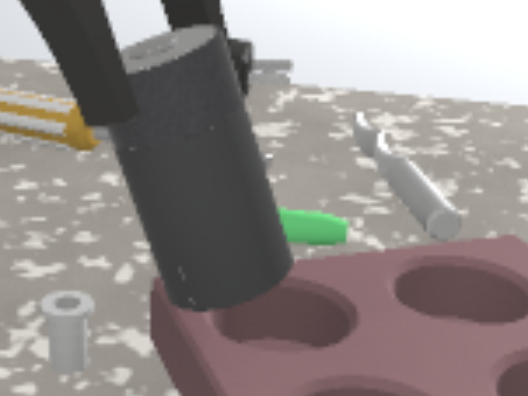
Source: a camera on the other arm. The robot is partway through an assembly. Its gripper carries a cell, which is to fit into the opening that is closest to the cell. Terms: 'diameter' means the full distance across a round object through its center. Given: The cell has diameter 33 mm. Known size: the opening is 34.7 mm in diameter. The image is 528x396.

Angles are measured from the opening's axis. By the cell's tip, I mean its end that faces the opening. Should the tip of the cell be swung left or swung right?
It should be swung left.
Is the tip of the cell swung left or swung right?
It's swung right.
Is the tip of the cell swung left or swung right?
It's swung right.
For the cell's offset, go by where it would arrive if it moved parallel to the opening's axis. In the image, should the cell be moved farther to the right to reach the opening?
Yes
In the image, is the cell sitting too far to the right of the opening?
No
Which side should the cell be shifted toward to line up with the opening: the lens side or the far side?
the lens side
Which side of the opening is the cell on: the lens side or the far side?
the far side
